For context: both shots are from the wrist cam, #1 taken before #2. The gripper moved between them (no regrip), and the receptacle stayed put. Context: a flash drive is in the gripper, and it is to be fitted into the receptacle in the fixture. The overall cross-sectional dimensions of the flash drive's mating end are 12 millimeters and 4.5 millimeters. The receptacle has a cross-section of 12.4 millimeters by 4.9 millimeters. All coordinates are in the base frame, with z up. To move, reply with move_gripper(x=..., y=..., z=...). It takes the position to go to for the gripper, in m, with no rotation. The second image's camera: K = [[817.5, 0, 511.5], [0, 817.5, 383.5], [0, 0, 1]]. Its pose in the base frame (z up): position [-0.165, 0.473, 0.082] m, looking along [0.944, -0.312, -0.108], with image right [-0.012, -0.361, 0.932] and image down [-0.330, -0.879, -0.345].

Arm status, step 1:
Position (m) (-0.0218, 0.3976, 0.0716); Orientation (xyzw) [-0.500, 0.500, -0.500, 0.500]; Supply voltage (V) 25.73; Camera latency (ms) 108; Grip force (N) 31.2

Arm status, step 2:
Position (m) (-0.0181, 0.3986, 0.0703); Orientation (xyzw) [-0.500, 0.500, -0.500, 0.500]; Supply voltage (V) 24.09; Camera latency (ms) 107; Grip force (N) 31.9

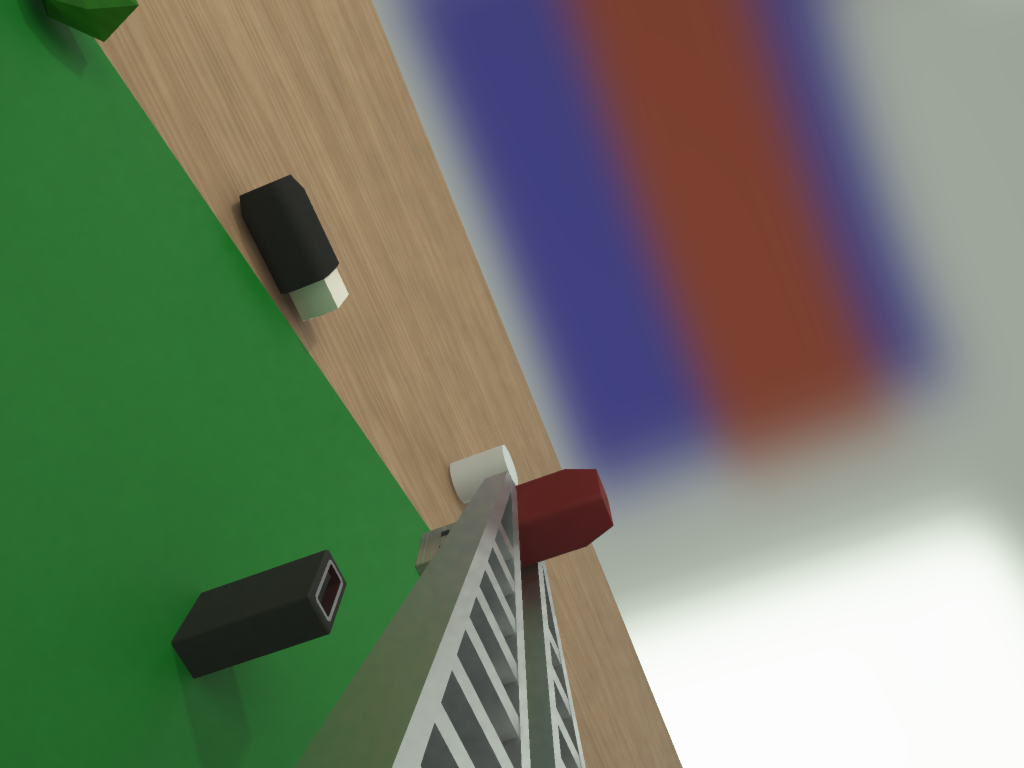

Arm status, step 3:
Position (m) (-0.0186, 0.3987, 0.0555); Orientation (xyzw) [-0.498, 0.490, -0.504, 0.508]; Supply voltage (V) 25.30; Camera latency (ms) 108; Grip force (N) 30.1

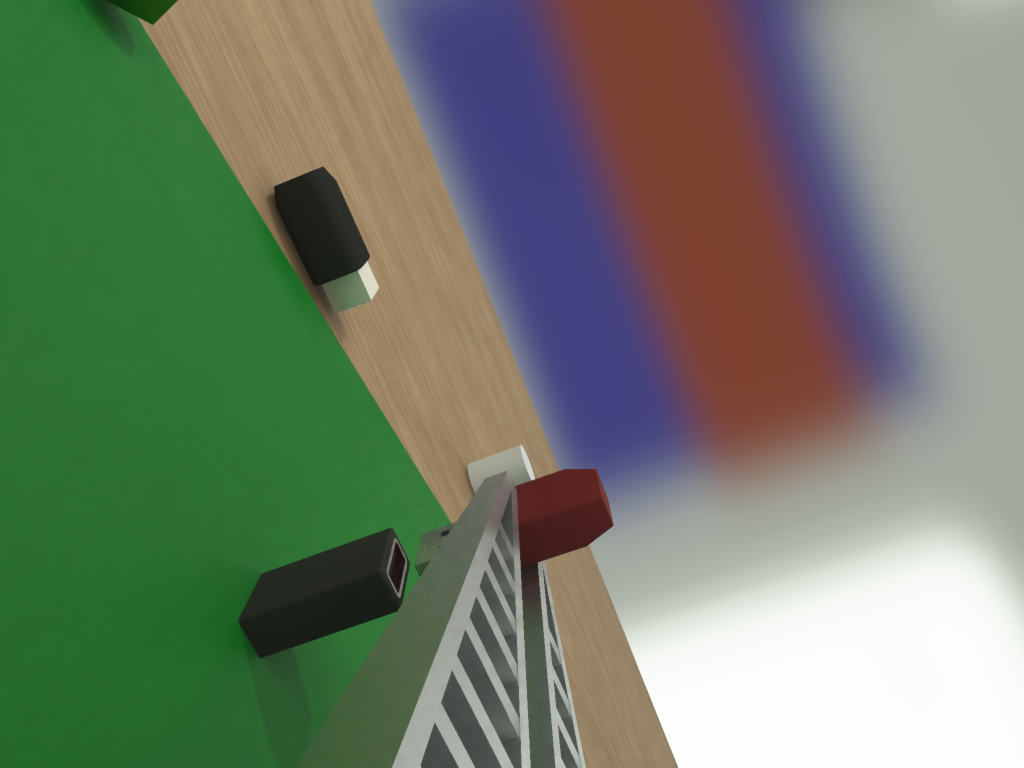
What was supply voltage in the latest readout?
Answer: 25.30 V
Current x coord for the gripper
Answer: -0.0186
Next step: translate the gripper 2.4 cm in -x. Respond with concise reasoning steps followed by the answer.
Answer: Now at (-0.0186, 0.3987, 0.0555)
Move by (-0.0240, 0.0000, 0.0000)
x: -0.0186 - 0.0240 = -0.0426
y: 0.3987 + 0.0000 = 0.3987
z: 0.0555 + 0.0000 = 0.0555
=> move_gripper(x=-0.0426, y=0.3987, z=0.0555)
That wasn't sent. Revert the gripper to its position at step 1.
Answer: move_gripper(x=-0.0218, y=0.3976, z=0.0716)
